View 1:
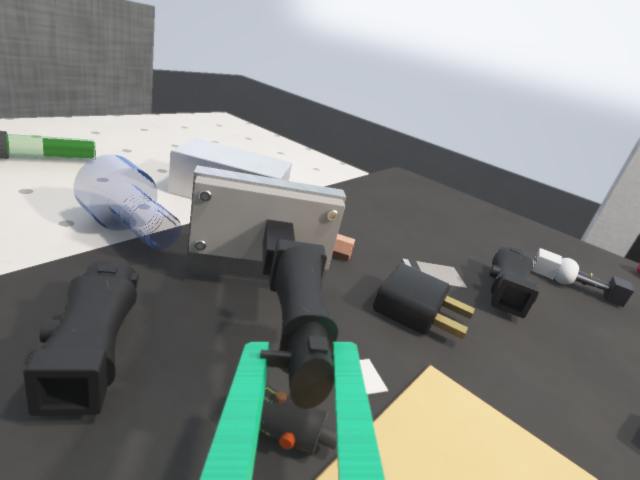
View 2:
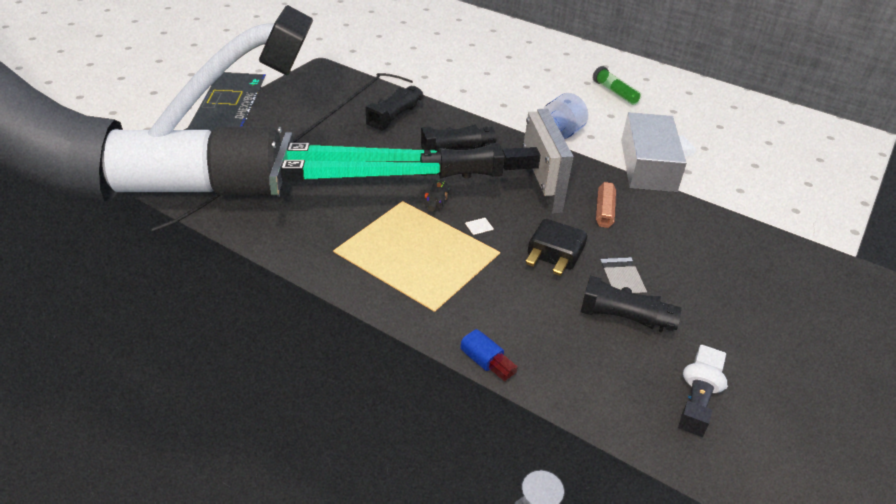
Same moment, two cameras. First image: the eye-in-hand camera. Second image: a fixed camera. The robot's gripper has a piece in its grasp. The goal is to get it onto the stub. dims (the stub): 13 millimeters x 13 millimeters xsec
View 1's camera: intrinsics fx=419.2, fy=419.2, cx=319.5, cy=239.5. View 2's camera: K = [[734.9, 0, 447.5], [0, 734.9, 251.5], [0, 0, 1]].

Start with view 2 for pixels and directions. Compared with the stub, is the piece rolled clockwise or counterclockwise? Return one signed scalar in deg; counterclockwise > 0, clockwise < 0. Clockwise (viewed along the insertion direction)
0
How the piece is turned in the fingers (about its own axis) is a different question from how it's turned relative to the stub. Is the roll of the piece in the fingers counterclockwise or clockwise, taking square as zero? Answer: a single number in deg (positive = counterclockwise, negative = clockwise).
-13
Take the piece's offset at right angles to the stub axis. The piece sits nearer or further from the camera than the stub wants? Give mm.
Nearer, 7.9 mm.
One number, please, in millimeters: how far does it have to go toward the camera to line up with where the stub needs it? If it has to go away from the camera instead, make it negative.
-7.9 mm
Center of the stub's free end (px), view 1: (279, 264)
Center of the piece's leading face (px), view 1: (296, 262)
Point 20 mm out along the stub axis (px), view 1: (281, 290)
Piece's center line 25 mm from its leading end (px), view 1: (301, 297)
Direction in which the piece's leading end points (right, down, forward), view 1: [-0.12, -0.48, 0.87]
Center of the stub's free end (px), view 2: (503, 159)
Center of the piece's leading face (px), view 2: (500, 159)
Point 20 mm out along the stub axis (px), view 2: (480, 161)
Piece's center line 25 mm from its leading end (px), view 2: (471, 161)
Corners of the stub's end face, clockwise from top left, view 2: (502, 148), (506, 157), (504, 170), (501, 161)
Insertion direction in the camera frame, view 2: [0.98, -0.08, 0.16]
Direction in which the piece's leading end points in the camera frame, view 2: [0.98, -0.08, 0.16]
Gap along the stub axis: 4.5 mm
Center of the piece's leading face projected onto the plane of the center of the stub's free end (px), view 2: (506, 159)
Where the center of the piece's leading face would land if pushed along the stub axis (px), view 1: (296, 257)
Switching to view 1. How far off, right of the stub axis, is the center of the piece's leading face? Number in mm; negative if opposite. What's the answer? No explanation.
7.4
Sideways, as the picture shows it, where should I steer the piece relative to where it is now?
Further left
